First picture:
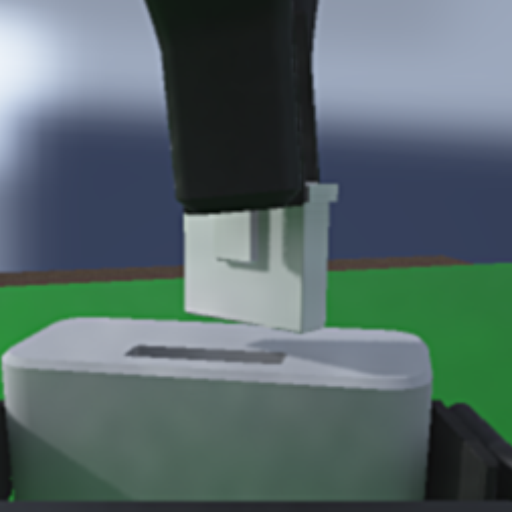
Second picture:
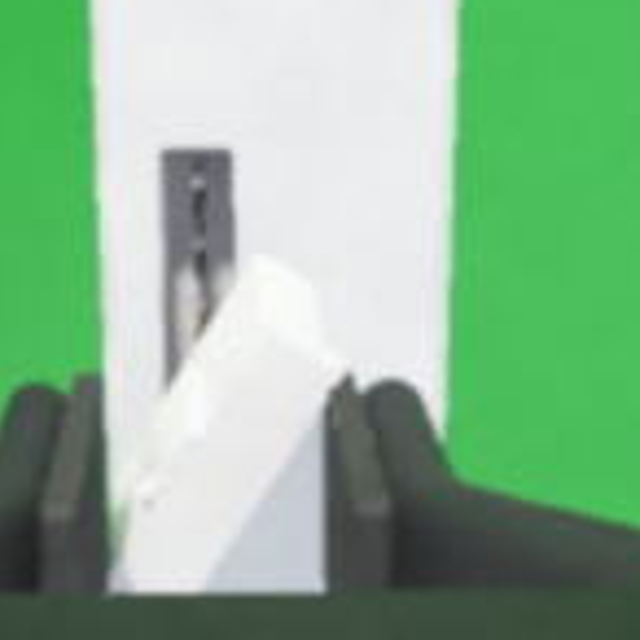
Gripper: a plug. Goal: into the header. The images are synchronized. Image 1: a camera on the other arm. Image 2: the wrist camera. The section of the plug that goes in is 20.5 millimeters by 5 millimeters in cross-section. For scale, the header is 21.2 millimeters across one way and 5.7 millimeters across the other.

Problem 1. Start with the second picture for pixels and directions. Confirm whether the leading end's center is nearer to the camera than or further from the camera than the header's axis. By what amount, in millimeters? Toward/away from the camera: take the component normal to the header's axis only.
5.8 mm further
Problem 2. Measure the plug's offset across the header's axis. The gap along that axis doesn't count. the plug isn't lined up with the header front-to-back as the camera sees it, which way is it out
back, away from the camera
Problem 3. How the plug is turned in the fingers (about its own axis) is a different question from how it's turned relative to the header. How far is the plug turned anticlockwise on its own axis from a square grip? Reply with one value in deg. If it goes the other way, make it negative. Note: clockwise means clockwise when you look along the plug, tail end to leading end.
-31
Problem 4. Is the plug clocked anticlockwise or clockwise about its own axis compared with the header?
clockwise
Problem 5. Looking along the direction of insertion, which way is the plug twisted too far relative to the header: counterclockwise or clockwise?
clockwise
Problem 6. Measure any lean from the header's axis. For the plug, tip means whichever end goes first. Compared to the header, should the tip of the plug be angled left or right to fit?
Right.
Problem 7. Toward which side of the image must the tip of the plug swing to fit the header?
Right
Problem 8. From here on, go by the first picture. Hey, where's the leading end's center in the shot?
(251, 320)
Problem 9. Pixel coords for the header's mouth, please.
(205, 354)
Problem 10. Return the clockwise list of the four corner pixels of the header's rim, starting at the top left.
(122, 356), (135, 345), (287, 352), (281, 364)
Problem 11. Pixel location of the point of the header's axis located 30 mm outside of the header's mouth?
(202, 119)
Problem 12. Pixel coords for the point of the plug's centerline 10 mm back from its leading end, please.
(252, 243)
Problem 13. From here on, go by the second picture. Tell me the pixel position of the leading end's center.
(213, 381)
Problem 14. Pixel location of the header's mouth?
(198, 283)
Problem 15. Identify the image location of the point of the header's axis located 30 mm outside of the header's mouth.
(177, 457)
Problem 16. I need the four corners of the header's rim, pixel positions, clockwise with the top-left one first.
(156, 147), (234, 146), (237, 413), (163, 413)
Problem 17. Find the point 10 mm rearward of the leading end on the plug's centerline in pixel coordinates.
(214, 438)
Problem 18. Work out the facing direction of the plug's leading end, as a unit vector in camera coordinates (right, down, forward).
[0.02, -0.32, 0.95]
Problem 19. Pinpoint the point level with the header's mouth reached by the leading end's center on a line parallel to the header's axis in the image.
(215, 357)
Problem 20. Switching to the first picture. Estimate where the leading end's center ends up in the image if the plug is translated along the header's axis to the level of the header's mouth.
(251, 354)
